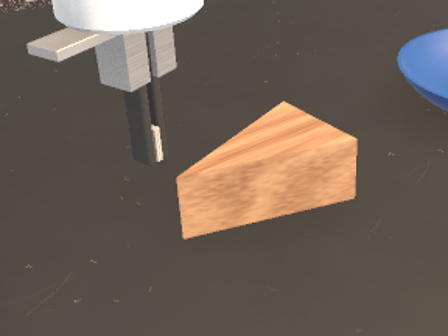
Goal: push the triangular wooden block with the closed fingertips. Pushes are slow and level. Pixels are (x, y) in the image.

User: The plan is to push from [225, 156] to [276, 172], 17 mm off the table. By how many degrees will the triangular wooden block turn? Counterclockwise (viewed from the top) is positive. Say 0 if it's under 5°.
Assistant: 0
